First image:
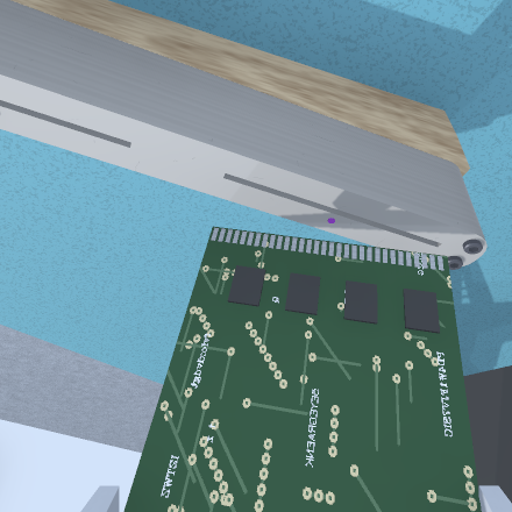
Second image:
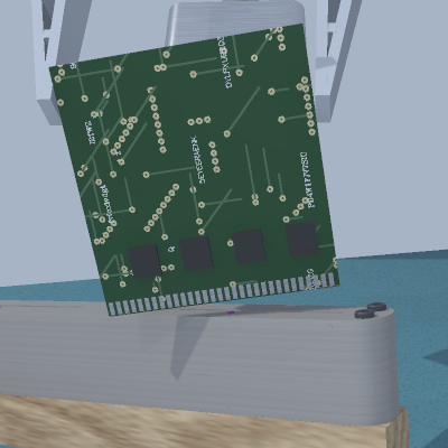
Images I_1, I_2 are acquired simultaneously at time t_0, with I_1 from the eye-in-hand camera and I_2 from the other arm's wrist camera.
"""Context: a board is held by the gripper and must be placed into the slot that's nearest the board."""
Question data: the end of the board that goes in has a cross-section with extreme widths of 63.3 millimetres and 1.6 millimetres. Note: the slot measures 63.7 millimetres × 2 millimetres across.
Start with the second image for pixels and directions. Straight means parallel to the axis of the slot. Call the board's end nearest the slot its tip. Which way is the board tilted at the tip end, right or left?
Right
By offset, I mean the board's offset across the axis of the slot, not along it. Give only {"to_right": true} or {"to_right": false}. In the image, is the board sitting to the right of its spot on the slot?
{"to_right": false}
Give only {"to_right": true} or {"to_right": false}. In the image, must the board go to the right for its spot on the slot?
{"to_right": true}
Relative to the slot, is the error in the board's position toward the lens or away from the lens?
Toward the lens
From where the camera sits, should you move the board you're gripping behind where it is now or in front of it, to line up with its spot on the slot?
Behind
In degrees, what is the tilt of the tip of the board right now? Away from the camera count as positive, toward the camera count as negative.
+9°
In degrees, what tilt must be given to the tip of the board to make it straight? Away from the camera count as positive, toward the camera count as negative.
-9°
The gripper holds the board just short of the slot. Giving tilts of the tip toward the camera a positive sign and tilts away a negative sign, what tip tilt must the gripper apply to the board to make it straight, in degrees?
+9°
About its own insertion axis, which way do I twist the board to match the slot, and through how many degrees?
Clockwise, through 22 degrees.
